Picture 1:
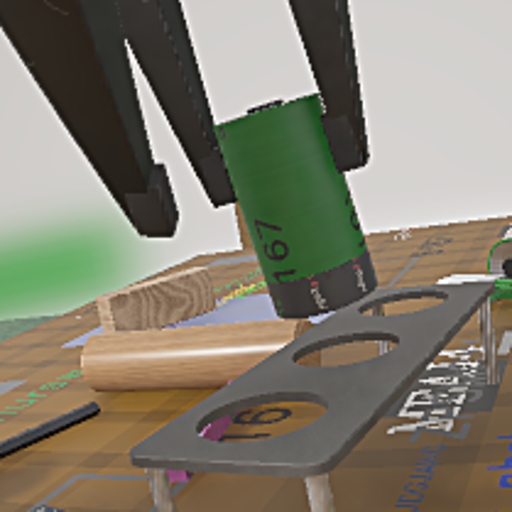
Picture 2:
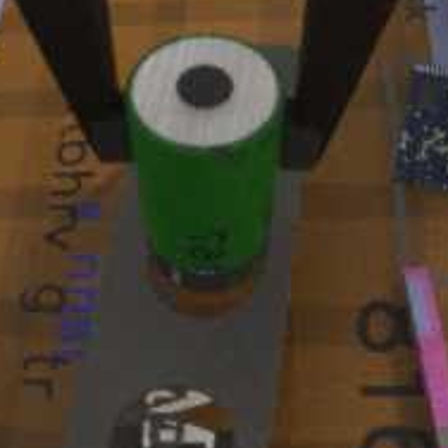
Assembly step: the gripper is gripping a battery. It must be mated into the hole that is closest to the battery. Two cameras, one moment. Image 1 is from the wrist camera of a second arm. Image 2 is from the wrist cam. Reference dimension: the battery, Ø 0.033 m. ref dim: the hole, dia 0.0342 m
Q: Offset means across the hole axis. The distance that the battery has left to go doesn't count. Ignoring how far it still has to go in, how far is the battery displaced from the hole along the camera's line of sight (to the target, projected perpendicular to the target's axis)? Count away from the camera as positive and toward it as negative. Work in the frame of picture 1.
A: +1.2 mm
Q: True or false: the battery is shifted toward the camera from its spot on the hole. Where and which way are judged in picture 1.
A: False
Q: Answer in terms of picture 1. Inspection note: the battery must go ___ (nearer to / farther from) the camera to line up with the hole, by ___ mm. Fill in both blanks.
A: Nearer to, 1.2 mm
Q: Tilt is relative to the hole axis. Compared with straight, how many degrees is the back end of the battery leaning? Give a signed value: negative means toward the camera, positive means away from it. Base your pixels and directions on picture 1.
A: -3.4°
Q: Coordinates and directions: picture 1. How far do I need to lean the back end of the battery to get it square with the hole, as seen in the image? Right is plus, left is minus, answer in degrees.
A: 7.9°
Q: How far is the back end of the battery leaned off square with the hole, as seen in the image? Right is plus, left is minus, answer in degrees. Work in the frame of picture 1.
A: -7.9°
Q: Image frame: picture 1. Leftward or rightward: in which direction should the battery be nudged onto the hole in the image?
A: Rightward
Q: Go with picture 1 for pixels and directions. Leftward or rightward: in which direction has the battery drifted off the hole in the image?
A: Leftward
